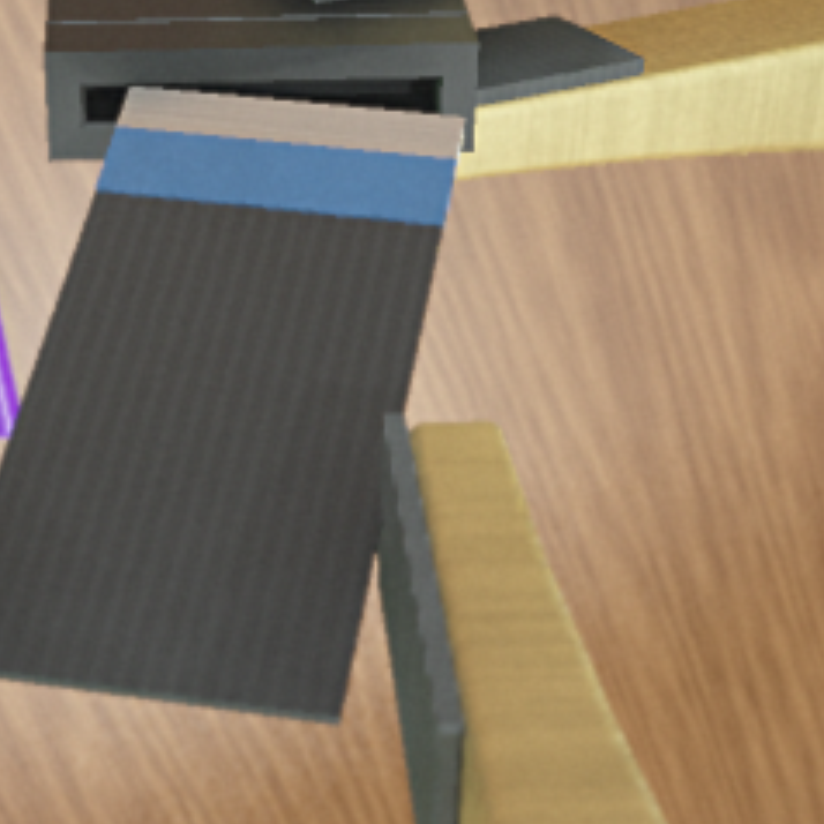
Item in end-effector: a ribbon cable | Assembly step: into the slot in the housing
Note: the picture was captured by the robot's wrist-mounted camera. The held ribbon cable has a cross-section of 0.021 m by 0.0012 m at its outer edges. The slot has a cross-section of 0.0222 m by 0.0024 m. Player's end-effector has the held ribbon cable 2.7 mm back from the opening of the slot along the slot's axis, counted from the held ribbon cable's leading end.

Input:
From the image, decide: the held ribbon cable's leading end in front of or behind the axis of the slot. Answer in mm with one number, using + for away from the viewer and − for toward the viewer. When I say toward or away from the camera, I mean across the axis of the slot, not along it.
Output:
-0.3
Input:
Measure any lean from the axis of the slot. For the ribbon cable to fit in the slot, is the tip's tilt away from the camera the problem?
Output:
No
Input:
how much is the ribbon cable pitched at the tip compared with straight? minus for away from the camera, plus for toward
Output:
+15°
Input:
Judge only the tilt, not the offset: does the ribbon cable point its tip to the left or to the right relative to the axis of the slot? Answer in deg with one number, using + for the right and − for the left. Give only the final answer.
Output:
15
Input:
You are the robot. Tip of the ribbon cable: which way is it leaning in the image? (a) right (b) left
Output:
a
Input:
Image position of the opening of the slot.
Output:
[261, 102]
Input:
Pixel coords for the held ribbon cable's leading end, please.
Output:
[295, 109]
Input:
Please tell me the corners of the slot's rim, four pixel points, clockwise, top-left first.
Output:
[84, 89], [437, 81], [436, 116], [86, 124]
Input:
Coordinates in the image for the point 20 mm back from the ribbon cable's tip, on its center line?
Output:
[235, 326]
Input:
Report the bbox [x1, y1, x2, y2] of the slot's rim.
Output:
[84, 81, 437, 124]
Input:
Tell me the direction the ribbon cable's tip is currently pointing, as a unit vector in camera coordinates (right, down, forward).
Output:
[0.21, -0.73, 0.65]
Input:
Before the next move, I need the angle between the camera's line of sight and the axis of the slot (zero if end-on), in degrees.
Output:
22
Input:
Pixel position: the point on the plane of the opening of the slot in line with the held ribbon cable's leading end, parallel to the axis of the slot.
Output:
[293, 93]
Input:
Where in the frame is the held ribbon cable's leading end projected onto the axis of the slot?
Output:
[263, 119]
